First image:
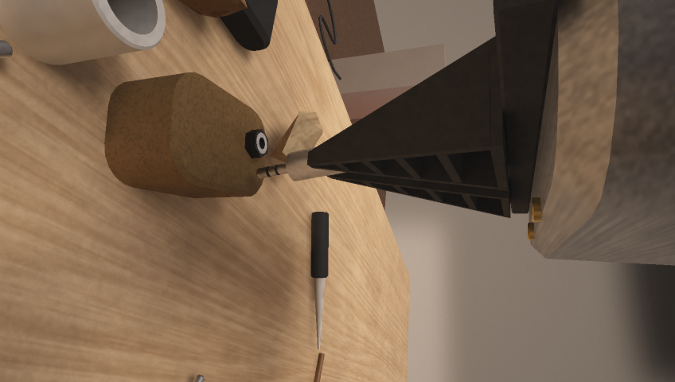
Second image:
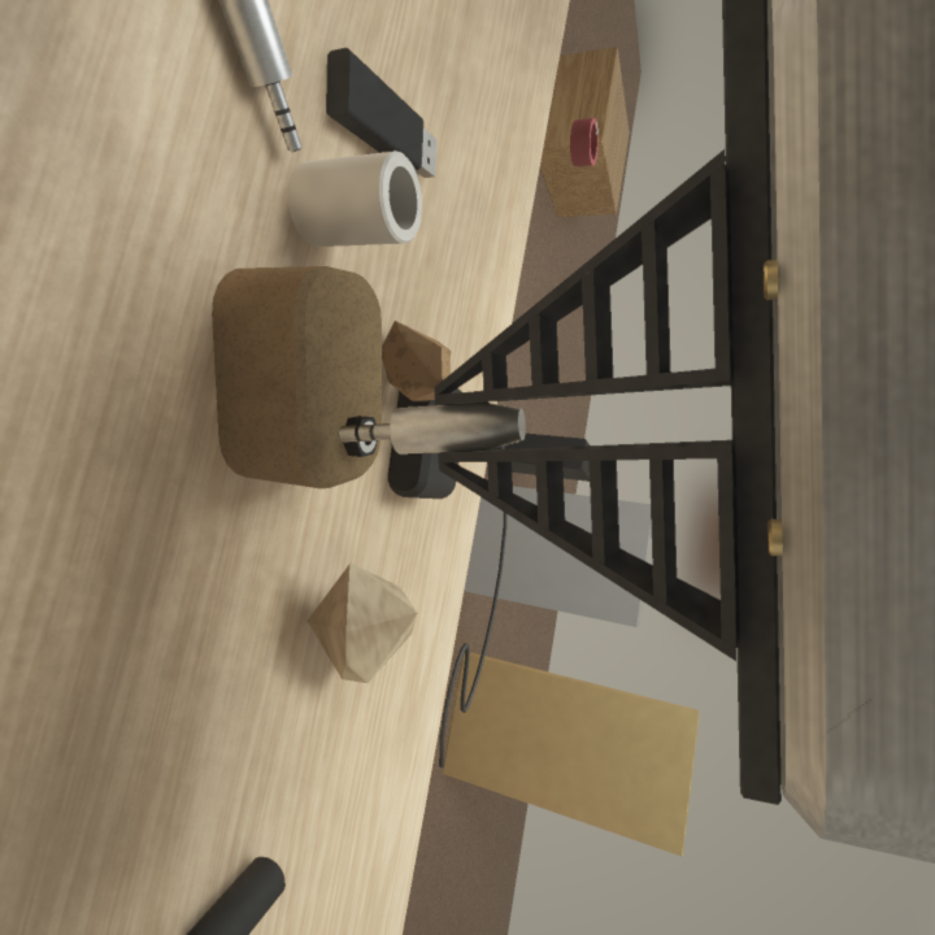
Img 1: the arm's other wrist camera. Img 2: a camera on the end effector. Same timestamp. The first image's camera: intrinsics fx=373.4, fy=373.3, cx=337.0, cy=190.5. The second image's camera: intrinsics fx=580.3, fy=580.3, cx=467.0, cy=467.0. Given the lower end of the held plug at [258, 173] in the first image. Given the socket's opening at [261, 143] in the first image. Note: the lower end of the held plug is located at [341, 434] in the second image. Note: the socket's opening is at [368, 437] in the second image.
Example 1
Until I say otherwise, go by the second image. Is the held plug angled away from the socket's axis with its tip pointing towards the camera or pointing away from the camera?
Towards
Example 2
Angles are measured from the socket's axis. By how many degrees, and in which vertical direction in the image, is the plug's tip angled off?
8° down
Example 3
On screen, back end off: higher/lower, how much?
Higher, 8°
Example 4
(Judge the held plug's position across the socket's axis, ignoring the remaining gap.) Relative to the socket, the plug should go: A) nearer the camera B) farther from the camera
B
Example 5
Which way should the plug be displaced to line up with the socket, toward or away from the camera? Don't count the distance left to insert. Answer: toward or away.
away
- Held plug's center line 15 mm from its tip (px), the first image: [296, 166]
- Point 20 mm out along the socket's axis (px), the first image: [315, 139]
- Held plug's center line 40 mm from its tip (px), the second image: [521, 424]
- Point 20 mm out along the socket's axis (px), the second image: [444, 445]
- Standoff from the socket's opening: 0.3 mm
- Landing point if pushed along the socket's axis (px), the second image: [339, 434]
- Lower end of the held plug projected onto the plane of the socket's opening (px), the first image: [257, 173]
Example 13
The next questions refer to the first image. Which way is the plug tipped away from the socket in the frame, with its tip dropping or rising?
dropping
